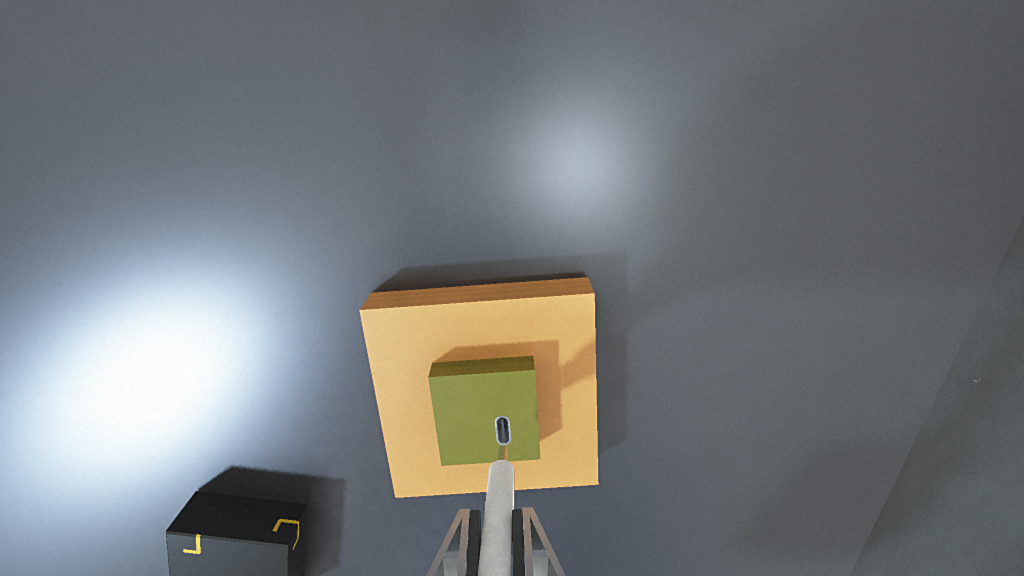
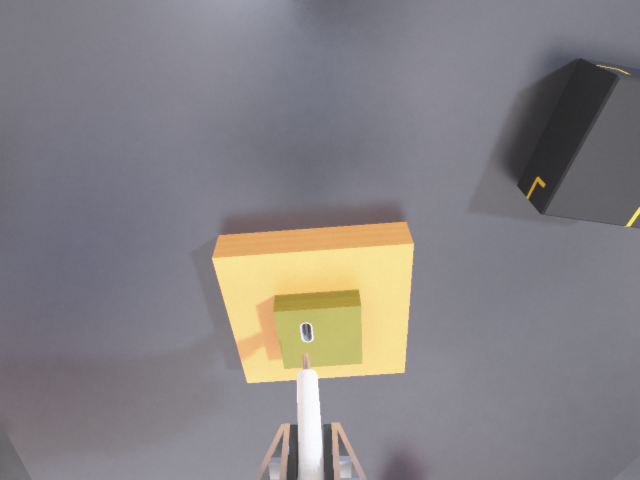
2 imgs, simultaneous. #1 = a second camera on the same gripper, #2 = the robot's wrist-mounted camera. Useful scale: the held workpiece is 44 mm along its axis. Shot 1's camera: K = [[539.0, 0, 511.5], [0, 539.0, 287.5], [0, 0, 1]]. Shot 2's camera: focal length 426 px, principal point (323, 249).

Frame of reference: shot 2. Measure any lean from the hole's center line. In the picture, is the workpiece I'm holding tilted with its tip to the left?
Yes
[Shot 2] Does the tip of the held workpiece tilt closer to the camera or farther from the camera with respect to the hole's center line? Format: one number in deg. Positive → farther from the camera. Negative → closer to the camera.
0
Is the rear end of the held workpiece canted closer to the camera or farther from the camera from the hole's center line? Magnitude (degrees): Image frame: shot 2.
0°
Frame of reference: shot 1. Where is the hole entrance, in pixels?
(503, 430)
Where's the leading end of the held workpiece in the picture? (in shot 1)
(503, 457)
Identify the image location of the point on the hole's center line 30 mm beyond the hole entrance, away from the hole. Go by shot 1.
(502, 508)
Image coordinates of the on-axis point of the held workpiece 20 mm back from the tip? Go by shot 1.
(499, 513)
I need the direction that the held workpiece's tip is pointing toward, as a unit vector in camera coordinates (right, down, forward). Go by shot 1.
[0.03, -0.35, 0.94]
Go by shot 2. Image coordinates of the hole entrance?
(306, 332)
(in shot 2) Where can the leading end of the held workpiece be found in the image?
(306, 360)
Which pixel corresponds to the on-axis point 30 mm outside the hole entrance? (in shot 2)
(306, 410)
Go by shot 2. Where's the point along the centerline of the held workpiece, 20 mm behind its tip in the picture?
(308, 417)
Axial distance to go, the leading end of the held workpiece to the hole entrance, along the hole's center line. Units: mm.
12 mm
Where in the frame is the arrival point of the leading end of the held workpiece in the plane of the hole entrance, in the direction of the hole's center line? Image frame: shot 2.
(306, 332)
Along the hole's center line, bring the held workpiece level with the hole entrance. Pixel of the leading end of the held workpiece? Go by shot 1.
(503, 430)
